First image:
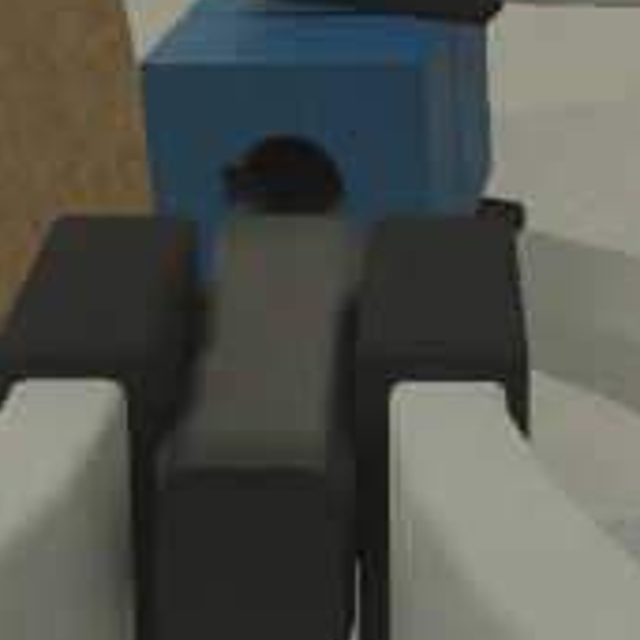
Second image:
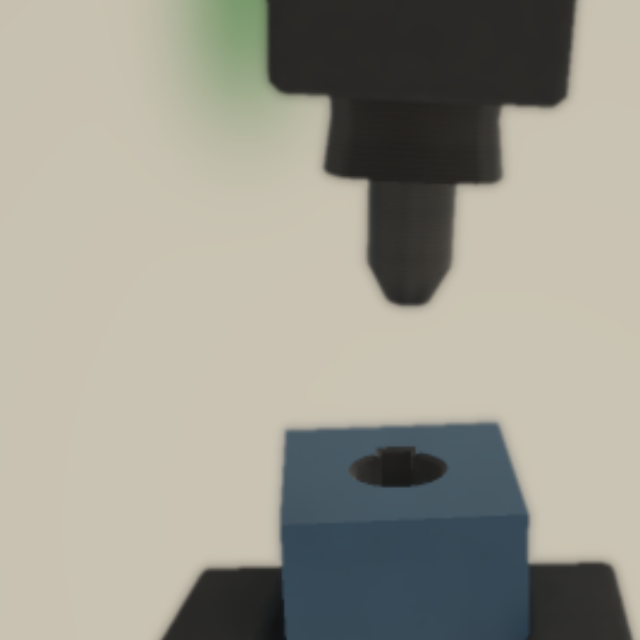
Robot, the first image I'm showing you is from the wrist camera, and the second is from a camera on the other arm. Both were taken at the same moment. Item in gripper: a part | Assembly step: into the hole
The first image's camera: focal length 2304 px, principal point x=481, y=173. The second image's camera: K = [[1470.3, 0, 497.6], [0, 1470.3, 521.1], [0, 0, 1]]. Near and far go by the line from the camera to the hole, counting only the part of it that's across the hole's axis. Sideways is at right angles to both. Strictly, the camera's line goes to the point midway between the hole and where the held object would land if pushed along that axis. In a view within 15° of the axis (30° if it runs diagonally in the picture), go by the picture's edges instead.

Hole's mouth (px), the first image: x=289, y=186
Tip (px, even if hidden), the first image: x=301, y=255
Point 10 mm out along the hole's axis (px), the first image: x=248, y=253
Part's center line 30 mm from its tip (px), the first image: x=262, y=508
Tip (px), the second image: x=408, y=297
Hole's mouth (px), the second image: x=398, y=468
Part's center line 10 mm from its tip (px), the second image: x=414, y=128
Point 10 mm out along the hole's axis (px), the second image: x=394, y=315
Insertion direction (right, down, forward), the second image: [0.00, 0.92, 0.40]
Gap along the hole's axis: 12 mm
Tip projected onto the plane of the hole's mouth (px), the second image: x=412, y=487
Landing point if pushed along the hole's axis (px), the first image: x=346, y=175
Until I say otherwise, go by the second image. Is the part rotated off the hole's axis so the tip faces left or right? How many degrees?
Left, 3°
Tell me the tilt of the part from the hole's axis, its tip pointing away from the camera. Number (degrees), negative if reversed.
+9
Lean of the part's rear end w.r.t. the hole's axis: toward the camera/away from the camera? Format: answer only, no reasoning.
Toward
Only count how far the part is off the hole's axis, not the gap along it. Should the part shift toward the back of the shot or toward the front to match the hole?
Toward the back
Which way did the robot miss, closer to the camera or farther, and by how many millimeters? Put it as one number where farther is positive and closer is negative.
-3 mm
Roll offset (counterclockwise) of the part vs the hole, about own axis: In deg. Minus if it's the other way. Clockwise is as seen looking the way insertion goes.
-3
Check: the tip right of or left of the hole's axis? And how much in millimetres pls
Right, 1 mm
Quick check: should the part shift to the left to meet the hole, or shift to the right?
It should shift to the left.
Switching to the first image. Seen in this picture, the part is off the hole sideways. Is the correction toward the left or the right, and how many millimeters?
Toward the left, 2 mm
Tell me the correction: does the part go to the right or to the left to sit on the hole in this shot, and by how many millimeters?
To the left, 2 millimeters
